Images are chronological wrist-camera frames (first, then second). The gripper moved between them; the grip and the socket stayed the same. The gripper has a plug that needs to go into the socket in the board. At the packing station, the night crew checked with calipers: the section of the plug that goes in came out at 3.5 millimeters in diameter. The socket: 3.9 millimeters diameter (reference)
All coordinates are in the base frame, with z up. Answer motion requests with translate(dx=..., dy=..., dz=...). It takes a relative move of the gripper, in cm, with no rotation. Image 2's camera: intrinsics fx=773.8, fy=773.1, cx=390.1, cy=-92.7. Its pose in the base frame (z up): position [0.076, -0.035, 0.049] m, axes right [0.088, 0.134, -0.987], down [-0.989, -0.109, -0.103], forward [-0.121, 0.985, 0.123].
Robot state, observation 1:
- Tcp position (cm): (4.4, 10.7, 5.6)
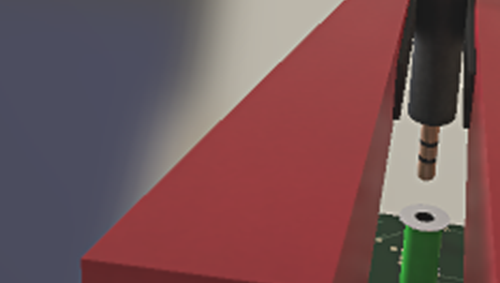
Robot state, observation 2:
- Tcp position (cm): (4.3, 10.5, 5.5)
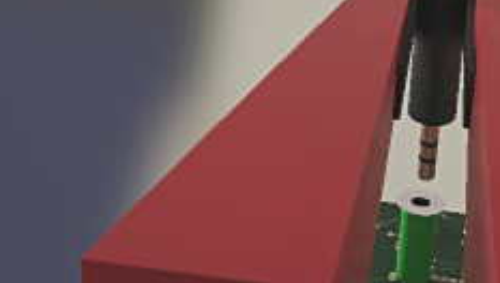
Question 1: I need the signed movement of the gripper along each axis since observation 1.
(-0.1, -0.2, -0.1)
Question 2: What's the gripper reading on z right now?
5.5 cm
